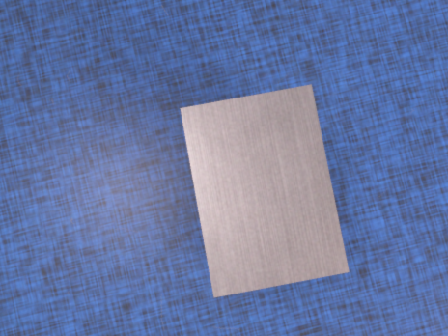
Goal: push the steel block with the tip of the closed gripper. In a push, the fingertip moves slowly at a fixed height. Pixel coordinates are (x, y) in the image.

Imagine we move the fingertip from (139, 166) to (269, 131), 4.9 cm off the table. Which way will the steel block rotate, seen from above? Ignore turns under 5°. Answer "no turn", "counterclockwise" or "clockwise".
clockwise

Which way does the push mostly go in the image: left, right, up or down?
right
